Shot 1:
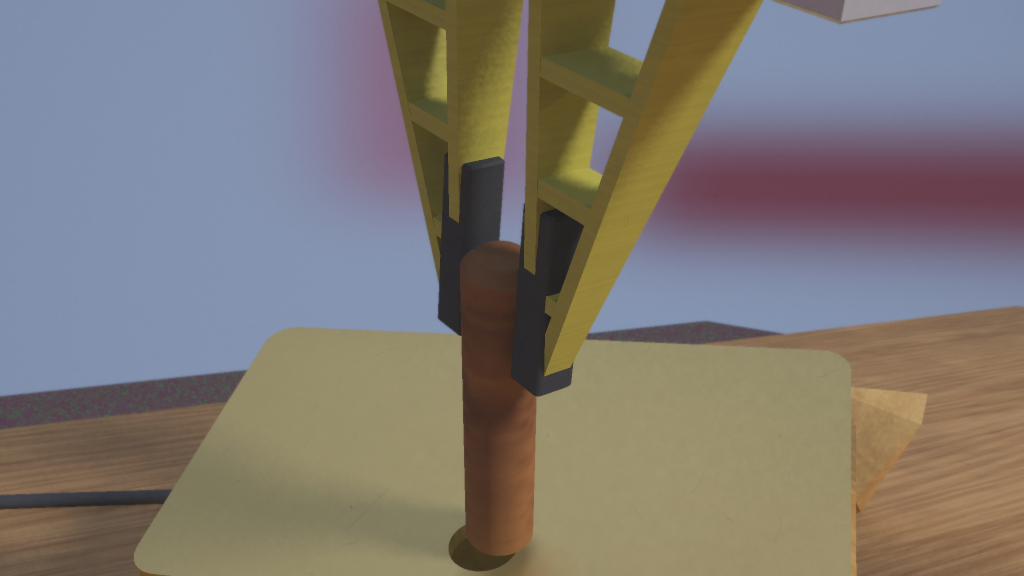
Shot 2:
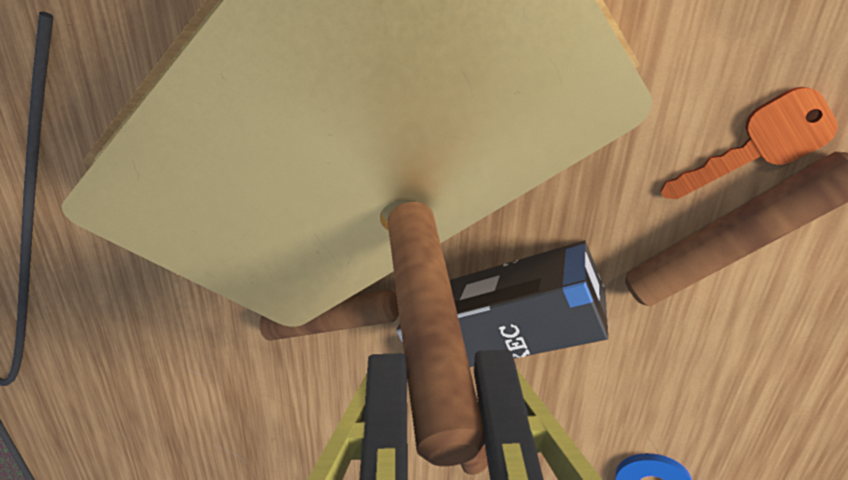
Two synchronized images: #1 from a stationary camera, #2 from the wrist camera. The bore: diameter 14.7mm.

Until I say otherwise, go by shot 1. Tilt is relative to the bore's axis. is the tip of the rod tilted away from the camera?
yes
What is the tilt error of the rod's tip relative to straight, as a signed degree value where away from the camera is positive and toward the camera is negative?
+4°
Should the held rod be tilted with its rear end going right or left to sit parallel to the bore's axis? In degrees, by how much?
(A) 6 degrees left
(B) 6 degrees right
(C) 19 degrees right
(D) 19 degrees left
A
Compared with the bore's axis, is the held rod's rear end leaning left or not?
no
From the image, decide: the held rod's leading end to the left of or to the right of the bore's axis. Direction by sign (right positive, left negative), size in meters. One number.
0.003
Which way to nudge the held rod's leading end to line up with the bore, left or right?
left
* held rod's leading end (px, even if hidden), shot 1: (499, 536)
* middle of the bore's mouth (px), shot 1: (483, 544)
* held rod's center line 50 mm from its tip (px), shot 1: (499, 350)
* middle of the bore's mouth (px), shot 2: (403, 218)
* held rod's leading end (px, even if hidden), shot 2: (410, 215)
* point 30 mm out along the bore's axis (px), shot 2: (402, 299)
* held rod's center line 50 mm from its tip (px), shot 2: (436, 361)
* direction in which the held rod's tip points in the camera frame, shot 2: [-0.14, -0.68, 0.72]
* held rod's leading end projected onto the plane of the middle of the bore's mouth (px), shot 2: (410, 211)
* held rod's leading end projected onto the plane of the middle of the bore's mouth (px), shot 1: (500, 542)
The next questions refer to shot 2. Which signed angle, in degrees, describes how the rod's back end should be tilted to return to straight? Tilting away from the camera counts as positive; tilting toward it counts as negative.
+4°
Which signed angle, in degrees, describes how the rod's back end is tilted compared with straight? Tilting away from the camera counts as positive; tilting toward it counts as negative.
-4°
